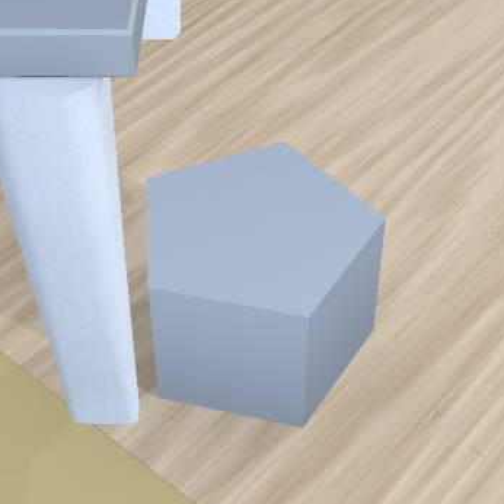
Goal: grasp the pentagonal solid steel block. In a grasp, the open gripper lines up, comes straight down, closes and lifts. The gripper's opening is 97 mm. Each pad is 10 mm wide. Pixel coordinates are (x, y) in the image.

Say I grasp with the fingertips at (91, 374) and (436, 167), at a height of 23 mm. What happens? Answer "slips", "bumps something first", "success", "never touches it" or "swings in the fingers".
success
